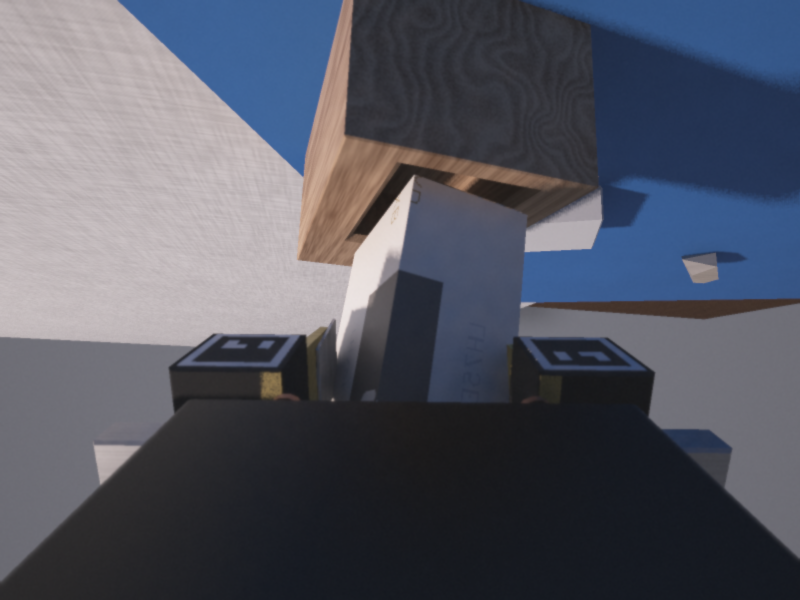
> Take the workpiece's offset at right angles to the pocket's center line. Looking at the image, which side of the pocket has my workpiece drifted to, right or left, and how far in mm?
Right, 0.7 mm
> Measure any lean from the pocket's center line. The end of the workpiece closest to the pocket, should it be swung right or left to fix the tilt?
It should be swung left.
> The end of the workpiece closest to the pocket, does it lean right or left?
It leans right.
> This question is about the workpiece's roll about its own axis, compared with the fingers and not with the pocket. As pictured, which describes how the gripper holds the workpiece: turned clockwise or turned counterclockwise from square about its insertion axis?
It's held turned clockwise from square.
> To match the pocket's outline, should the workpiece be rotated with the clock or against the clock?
against
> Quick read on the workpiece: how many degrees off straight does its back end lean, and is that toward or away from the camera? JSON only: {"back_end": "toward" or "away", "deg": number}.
{"back_end": "toward", "deg": 8}
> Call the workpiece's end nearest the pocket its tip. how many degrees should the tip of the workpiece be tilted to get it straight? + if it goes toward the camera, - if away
+8°
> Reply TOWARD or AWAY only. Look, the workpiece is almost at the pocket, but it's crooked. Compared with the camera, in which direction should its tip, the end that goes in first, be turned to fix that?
TOWARD
